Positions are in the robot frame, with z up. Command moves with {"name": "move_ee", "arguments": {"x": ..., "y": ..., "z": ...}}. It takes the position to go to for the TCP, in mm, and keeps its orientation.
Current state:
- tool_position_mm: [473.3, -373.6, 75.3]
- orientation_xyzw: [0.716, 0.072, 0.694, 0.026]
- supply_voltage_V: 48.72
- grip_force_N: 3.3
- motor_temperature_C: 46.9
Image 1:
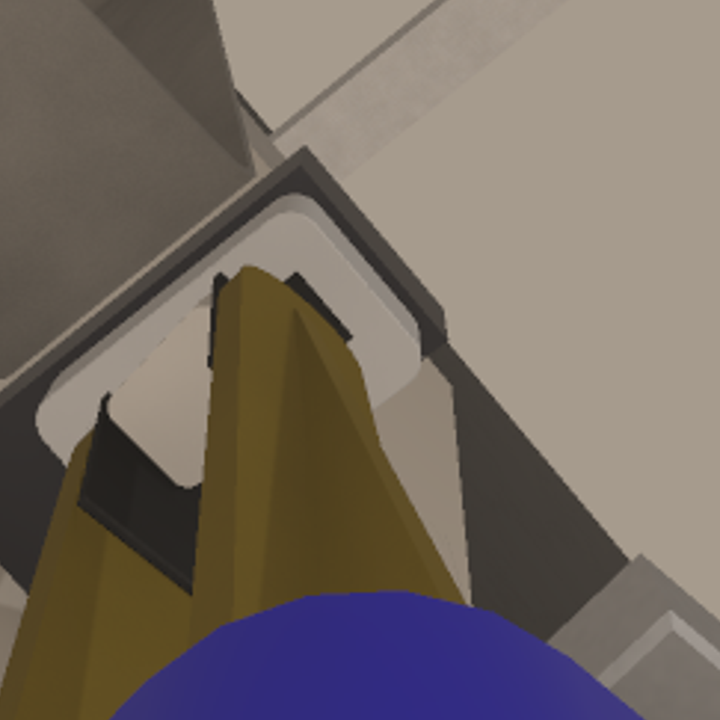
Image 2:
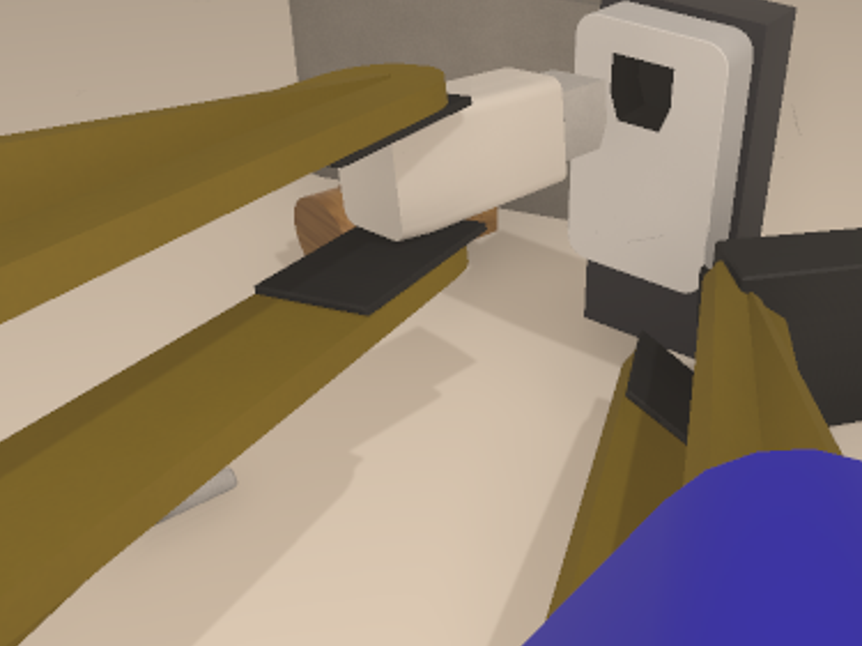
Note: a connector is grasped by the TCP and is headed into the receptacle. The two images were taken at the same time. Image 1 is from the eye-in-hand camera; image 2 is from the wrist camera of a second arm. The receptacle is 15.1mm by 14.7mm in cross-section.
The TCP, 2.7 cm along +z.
{"name": "move_ee", "arguments": {"x": 473.3, "y": -373.6, "z": 102.3}}
